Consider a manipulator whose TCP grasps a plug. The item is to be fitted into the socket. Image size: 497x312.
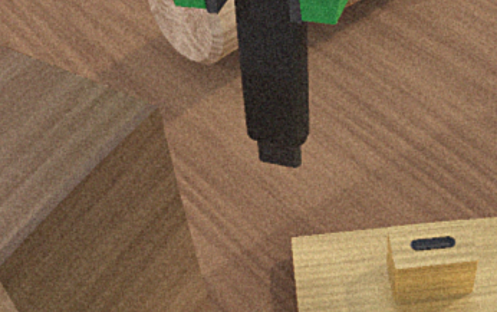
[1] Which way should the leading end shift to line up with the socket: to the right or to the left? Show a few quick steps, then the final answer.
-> Leading end at (280, 161), socket at (433, 243)
Gap along the axis ≈ 10.5 mm
Pushed straight in, it lands at (284, 199)
Its miss has a component of 148.8 px to the left
Scale that way ≈ 5.24 px/mm
Offset = 148.8 / 5.24 = 28.4 mm
Final answer: Right
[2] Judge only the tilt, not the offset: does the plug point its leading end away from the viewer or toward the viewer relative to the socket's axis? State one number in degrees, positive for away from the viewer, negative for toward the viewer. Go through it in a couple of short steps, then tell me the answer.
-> If it were straight, the plug would be seen about 45° from end-on
It's seen about 44° from end-on
Its tail end leans 45 - 44 = 1° toward the viewer, so its leading end points away from the viewer
Final answer: 1
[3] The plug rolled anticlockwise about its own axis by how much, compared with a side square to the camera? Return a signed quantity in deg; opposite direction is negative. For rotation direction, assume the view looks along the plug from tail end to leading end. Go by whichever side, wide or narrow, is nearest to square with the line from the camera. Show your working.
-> Across its leading end, its midline runs from (259, 157) to (301, 165)
Square to the camera, that would run from (258, 163) to (302, 159)
So it's rolled about 21° clockwise
Final answer: -21
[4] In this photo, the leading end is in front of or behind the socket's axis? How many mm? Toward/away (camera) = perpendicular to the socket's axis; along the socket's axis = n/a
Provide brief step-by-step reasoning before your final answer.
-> Leading end at (280, 161), socket at (433, 243)
Gap along the axis ≈ 10.5 mm
Pushed straight in, it lands at (284, 199)
Its miss has a component of 46.2 px away from the viewer
Scale that way ≈ 3.99 px/mm
Offset = 46.2 / 3.99 = 11.6 mm
Final answer: Behind, 11.6 mm
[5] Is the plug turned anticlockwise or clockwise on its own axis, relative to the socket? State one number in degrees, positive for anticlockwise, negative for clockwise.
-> -21
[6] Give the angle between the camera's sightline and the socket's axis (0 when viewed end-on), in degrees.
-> 39 deg
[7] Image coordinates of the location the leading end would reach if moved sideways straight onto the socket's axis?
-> (437, 206)
